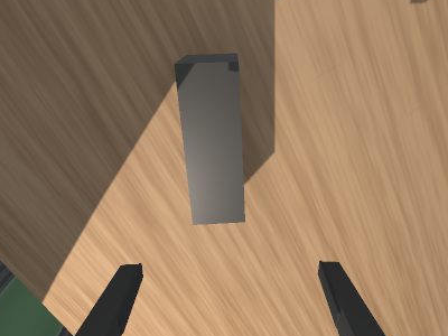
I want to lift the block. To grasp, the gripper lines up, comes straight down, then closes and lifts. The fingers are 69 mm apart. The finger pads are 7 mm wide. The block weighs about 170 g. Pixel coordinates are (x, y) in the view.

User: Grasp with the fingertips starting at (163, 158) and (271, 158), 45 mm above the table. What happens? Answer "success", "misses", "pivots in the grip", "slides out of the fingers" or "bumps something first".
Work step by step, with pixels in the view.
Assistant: Way in: clear.
The fingers overlap it by 6 mm from their tips.
Width at the pads: 35 mm
Once gripped, the pads press on it head-on.
Weight: about 170 g
Center of mass: (215, 137), 8 mm horizontally from the middle of where it's gripped
The pads can hold that.
Answer: success
